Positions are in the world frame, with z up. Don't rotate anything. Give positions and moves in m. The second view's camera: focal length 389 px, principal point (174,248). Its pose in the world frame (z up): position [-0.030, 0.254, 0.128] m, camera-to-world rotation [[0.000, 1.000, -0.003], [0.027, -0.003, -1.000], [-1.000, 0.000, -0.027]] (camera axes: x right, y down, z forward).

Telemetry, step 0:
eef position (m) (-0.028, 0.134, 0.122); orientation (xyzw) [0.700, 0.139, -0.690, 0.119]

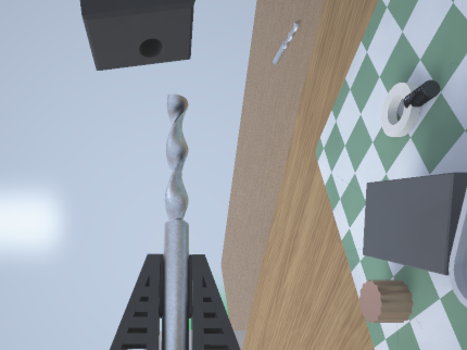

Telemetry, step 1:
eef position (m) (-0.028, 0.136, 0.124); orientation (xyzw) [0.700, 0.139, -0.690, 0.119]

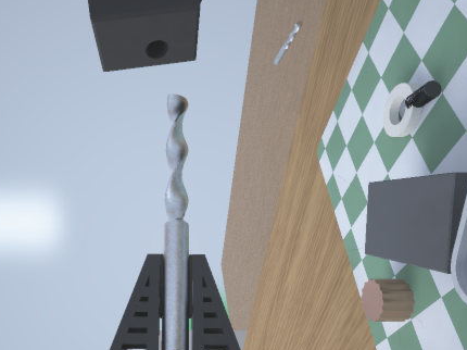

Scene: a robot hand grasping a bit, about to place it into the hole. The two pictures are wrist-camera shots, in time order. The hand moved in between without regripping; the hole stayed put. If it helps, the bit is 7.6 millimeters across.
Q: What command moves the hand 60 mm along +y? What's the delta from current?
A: (0.000, 0.060, 0.000)

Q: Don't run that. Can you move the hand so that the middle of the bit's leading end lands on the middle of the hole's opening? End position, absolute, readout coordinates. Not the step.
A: (-0.047, 0.132, 0.131)

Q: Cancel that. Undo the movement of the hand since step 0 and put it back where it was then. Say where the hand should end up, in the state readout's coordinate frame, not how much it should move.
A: (-0.028, 0.134, 0.122)
